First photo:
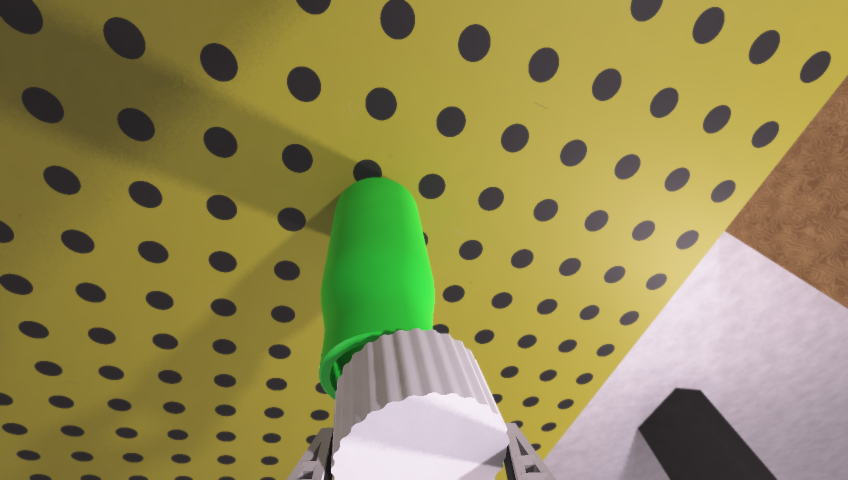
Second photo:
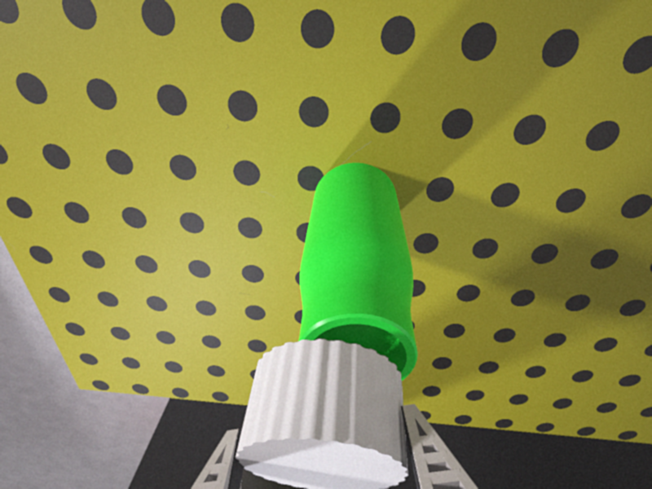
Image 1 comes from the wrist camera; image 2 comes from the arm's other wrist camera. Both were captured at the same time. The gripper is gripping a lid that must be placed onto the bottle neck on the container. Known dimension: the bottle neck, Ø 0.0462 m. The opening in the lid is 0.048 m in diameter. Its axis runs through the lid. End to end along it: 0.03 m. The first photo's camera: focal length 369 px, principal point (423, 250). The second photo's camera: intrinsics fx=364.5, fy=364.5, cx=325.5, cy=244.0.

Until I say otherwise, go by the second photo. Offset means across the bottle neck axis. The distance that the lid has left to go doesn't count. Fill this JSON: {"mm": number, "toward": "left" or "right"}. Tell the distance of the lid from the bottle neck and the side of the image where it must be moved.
{"mm": 10.5, "toward": "right"}

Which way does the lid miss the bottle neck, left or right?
left

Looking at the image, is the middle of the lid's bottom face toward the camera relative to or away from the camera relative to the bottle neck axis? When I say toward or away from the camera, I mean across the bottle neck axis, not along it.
away

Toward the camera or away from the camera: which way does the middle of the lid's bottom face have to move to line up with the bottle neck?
toward

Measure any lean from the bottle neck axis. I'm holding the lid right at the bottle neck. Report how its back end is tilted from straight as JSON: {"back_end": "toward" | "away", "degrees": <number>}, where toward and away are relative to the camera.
{"back_end": "away", "degrees": 10}
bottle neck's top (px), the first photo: (380, 376)
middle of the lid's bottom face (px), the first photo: (409, 388)
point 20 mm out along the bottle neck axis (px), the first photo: (381, 425)
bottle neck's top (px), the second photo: (356, 358)
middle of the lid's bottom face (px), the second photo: (328, 378)
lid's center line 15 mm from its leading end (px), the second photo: (324, 420)
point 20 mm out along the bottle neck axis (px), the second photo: (357, 407)
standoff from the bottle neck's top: 7.3 mm
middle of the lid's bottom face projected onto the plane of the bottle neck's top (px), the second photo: (329, 362)
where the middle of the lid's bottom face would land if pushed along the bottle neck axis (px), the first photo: (408, 372)
